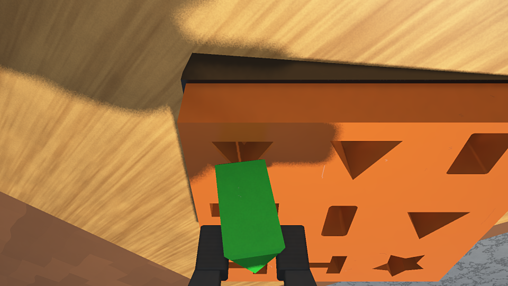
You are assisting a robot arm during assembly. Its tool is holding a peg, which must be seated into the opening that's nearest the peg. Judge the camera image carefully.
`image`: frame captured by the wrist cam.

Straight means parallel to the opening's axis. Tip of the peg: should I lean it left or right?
Right.

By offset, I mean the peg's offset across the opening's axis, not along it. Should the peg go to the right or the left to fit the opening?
It should go to the right.

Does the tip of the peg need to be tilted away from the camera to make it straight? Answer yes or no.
yes

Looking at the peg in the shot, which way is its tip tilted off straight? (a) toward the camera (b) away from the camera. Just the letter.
a

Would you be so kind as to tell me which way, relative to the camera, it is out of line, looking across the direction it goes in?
Away from the camera
